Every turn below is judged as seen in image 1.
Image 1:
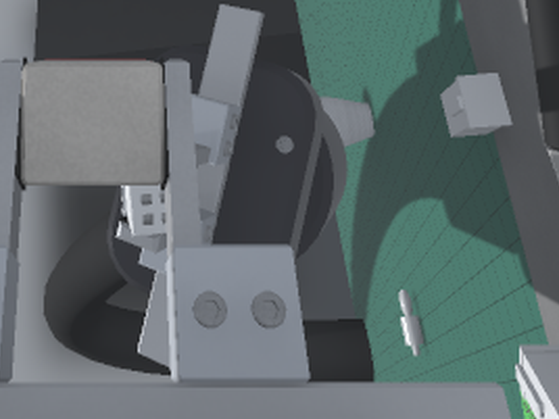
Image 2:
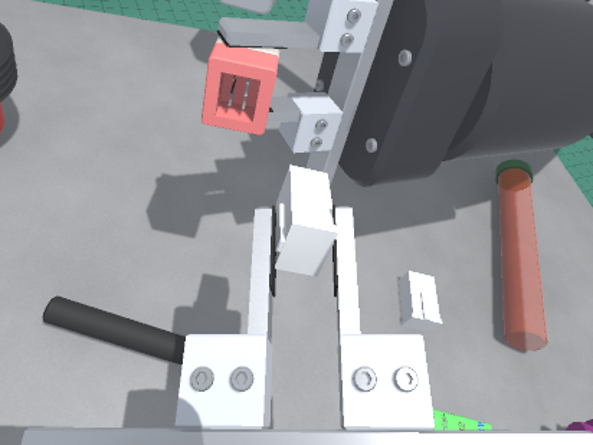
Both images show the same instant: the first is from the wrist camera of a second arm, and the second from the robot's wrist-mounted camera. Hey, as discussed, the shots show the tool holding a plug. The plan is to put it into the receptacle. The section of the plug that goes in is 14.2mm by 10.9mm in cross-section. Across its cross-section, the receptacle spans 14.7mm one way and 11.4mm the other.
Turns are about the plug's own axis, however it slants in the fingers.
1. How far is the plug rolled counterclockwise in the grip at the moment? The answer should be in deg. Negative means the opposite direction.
18.9

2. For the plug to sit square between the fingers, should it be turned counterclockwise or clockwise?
clockwise
